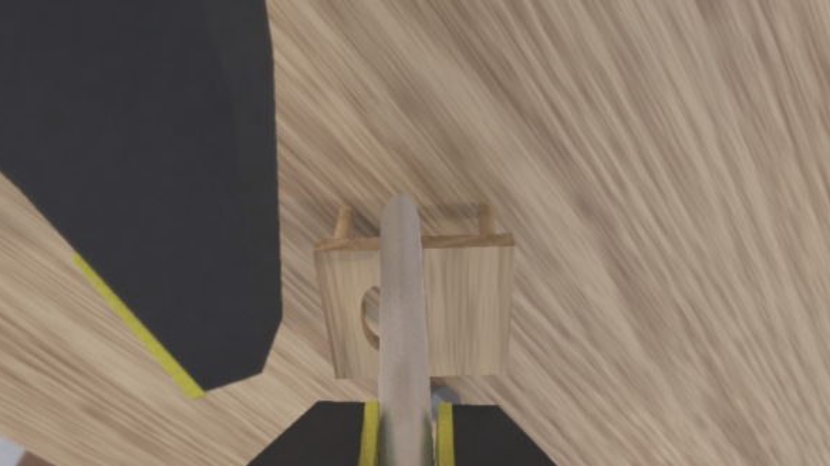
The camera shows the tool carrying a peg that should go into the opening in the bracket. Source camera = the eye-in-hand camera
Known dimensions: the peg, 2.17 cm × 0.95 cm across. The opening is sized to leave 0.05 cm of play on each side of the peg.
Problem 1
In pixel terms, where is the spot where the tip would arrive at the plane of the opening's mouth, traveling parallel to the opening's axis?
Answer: [401, 219]
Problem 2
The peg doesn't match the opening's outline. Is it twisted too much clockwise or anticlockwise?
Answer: clockwise
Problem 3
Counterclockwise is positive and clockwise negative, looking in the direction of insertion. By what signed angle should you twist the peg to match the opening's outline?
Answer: +4°
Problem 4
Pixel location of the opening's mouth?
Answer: [379, 320]
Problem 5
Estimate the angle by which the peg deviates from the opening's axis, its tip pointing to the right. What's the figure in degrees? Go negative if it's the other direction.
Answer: -3
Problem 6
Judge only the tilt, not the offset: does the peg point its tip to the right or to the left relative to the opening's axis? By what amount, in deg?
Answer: Left, 3 degrees
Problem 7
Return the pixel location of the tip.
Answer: [400, 233]
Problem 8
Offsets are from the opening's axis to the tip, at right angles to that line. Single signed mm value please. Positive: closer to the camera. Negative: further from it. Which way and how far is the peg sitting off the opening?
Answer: 31
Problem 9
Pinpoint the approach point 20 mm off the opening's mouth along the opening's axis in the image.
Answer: [375, 365]
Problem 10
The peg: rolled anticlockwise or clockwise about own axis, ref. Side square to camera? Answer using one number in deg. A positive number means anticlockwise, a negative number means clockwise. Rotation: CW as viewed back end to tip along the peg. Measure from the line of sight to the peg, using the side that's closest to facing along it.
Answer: -2
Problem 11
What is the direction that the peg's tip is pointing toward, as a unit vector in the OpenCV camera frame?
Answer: [-0.05, -0.76, 0.65]
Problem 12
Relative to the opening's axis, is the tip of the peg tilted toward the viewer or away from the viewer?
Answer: Toward
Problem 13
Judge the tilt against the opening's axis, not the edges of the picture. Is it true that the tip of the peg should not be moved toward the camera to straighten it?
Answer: Yes
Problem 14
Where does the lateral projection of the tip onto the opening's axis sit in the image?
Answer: [377, 336]
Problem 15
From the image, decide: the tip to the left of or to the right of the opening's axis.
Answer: Right
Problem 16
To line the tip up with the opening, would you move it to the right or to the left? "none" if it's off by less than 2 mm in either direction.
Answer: Left
